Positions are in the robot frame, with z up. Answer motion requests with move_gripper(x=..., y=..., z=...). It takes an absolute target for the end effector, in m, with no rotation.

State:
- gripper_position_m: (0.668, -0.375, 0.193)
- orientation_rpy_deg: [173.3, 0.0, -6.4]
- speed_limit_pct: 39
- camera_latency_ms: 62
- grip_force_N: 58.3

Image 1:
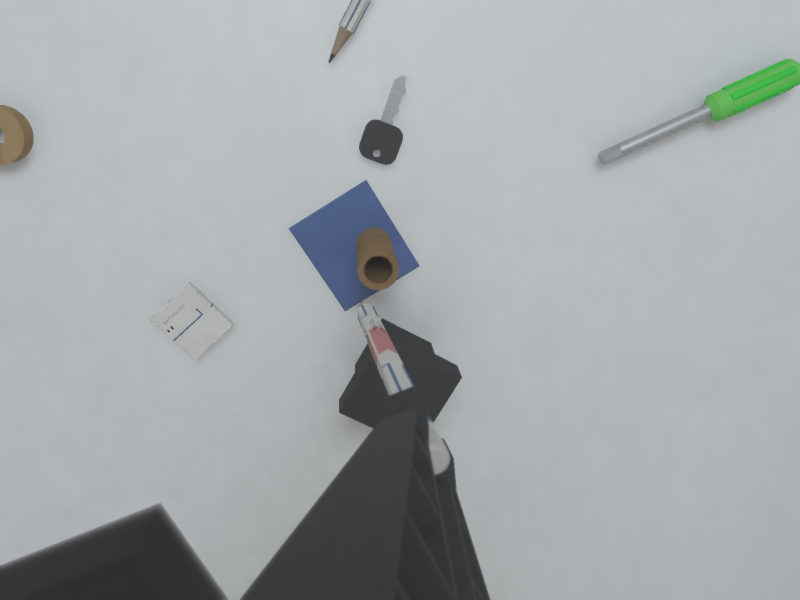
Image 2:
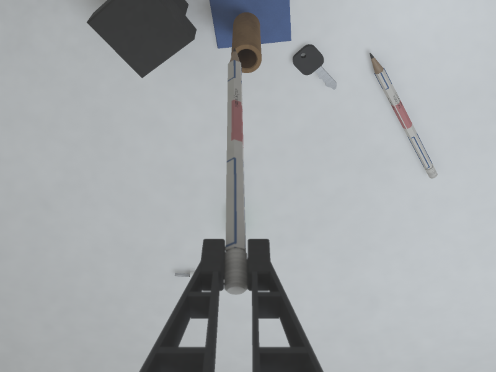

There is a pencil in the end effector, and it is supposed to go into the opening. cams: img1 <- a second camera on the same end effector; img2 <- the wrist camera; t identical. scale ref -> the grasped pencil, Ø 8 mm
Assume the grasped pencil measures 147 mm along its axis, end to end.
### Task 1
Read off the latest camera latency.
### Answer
62 ms
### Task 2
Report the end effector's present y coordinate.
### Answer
-0.375
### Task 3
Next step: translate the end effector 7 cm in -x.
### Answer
move_gripper(x=0.598, y=-0.375, z=0.193)
